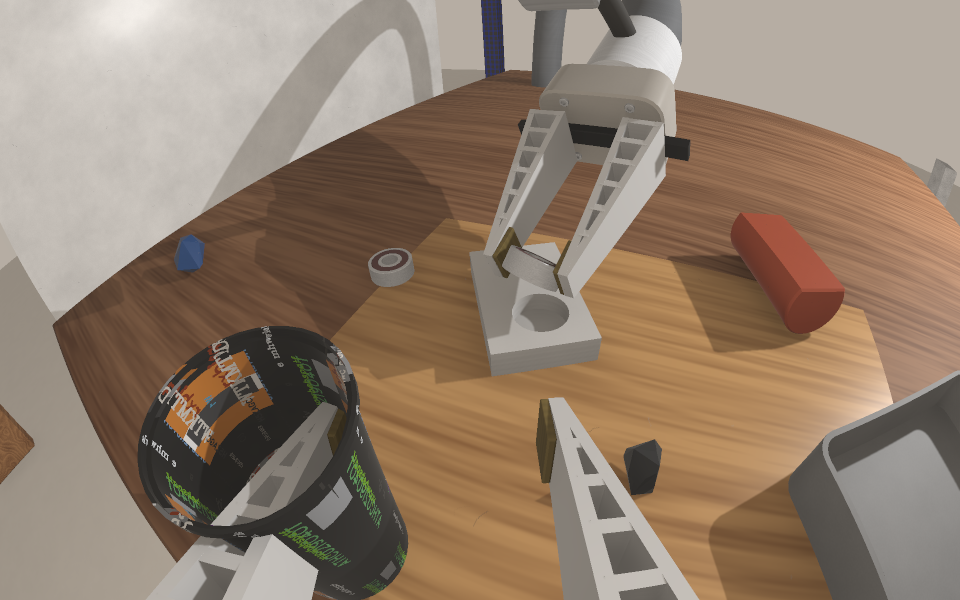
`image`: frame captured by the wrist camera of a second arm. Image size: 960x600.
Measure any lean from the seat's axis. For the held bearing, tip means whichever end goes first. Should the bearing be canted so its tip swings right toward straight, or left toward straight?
Right
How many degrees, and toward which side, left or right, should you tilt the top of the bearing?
23.6 degrees, left
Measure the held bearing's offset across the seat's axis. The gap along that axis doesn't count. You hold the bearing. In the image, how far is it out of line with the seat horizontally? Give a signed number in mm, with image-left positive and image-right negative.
+5 mm
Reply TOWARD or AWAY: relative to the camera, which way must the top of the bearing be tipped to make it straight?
TOWARD
